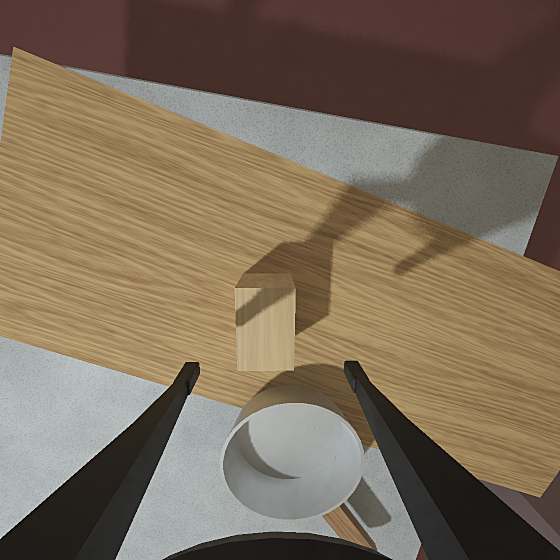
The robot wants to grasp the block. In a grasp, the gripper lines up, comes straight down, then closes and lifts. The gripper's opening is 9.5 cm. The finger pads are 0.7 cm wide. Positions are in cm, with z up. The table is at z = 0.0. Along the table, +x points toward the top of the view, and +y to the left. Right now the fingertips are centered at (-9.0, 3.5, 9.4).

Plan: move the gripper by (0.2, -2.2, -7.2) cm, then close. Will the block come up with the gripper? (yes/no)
no
